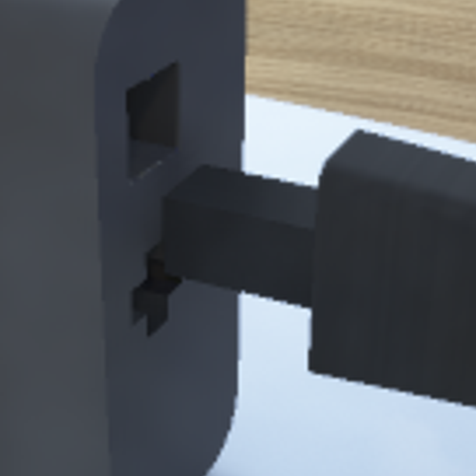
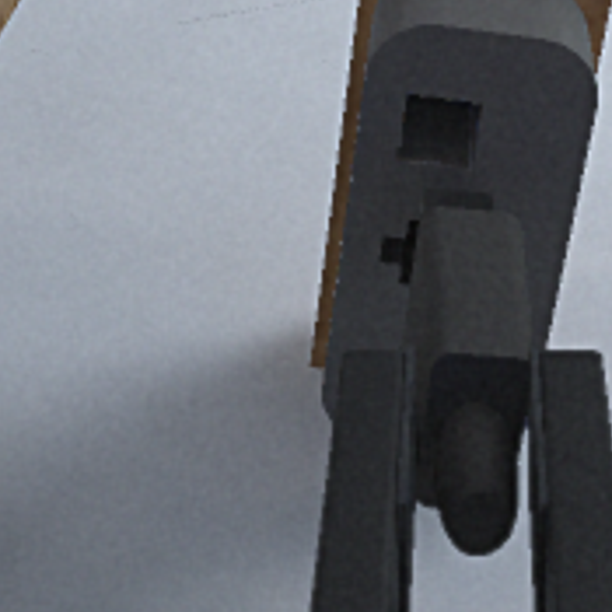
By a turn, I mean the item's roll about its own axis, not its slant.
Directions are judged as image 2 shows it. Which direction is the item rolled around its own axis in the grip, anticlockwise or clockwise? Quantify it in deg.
7.9° clockwise
